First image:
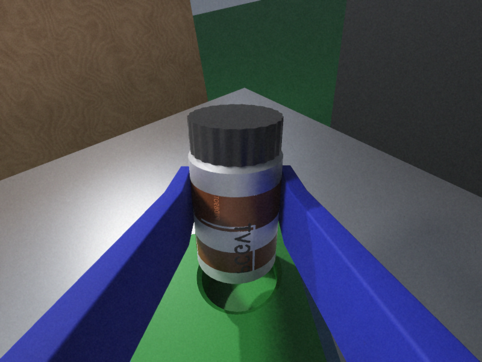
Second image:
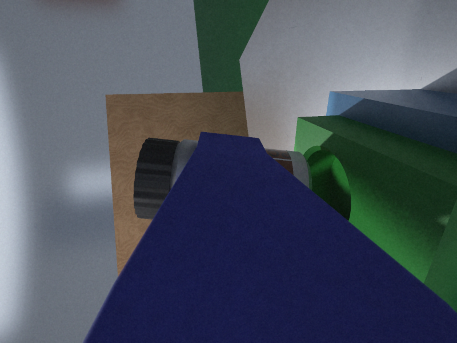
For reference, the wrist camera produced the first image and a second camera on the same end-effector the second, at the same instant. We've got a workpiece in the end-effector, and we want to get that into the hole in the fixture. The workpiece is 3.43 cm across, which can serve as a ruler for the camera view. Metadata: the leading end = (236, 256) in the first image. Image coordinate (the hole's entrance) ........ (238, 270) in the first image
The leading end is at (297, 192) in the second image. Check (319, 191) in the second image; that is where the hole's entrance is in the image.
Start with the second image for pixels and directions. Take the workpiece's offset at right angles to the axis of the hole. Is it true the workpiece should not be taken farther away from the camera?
Yes

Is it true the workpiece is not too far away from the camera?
No

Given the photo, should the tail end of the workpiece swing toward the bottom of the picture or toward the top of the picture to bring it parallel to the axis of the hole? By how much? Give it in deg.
Down, 12.1°

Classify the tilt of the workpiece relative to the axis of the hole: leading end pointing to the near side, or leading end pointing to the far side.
Near side

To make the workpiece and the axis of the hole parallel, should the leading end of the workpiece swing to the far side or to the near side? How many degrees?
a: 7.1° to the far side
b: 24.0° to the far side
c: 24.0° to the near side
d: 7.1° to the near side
a
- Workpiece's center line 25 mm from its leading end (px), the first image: (236, 209)
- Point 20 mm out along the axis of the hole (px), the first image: (234, 244)
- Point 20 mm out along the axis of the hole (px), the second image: (276, 197)
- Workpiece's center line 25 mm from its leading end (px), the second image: (239, 186)
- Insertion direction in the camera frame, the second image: [0.97, -0.09, 0.23]
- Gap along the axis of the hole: 9 mm
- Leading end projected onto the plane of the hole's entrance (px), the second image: (317, 190)
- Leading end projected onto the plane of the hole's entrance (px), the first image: (238, 267)

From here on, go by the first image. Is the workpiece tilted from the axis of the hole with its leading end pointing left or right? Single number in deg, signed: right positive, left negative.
-7.2

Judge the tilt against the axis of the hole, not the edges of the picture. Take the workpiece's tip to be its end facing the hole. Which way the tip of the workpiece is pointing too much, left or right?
It points too much to the left.
